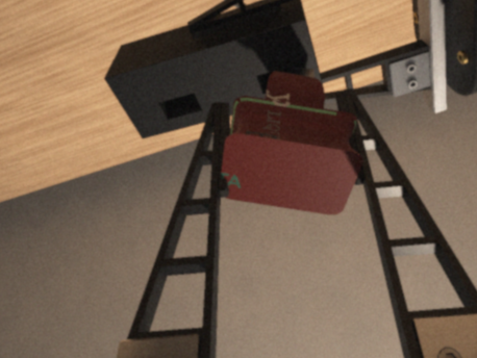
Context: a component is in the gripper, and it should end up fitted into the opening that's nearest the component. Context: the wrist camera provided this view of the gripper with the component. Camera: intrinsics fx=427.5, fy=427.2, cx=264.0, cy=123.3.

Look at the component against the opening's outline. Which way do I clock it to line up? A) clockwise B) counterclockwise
B

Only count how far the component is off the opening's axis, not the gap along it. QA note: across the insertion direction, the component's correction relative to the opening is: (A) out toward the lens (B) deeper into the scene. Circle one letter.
B

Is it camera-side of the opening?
Yes.

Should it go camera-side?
No.

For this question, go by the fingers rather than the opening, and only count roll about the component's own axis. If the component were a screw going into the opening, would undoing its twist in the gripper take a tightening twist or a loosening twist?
It would take a loosening twist of 14.4 degrees.

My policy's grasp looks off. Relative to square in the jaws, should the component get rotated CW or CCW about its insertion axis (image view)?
CCW

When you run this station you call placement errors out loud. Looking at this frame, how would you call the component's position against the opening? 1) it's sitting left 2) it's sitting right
2

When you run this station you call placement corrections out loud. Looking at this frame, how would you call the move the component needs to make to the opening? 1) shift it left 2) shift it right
1

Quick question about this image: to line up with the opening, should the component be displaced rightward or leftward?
It should be displaced leftward.

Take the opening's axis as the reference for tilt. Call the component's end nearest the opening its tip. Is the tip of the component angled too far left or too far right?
Too far right

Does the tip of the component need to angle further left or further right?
Further left
